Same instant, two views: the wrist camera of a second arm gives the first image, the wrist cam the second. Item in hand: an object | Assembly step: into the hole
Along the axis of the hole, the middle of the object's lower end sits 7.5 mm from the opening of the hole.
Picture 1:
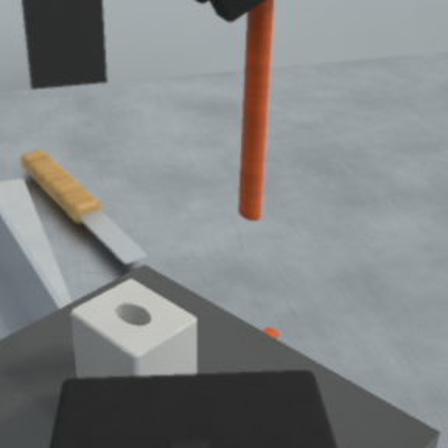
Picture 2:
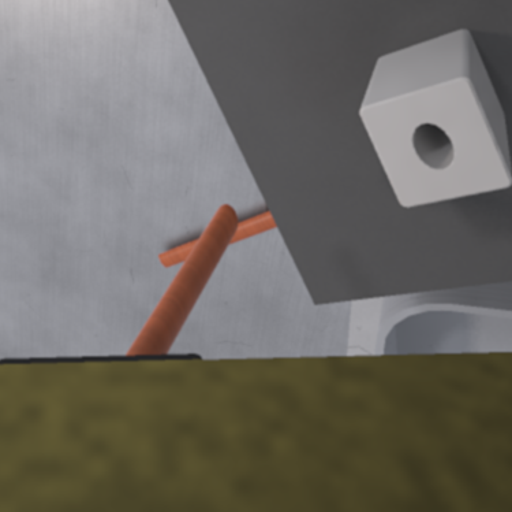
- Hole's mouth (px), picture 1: (133, 313)
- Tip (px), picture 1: (249, 213)
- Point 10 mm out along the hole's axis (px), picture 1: (131, 269)
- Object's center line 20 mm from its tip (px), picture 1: (254, 124)
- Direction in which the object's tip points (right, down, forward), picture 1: [0.03, 0.89, 0.45]
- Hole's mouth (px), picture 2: (433, 146)
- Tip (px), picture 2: (226, 220)
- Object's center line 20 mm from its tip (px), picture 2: (188, 284)
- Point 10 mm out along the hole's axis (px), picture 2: (430, 174)
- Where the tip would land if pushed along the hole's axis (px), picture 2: (237, 201)
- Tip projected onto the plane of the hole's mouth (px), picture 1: (247, 243)
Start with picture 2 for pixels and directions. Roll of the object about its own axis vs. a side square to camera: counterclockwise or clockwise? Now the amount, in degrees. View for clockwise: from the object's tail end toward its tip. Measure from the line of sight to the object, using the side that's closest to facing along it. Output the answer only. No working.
23° counterclockwise
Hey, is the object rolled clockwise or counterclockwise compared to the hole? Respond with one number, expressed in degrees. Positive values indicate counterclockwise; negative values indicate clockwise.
-27
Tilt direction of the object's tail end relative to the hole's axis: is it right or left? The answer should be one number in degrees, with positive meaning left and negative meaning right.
+1
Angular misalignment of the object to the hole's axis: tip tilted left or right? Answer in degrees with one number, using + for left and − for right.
-1
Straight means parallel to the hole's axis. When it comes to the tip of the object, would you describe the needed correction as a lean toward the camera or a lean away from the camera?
Away
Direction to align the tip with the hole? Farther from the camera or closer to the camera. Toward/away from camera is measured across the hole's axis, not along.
Closer
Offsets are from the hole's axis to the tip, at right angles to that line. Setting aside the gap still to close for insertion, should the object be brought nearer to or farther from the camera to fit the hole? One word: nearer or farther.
nearer
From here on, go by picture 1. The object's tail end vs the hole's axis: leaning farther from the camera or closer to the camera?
Farther
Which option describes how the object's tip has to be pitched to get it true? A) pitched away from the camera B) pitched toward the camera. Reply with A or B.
A
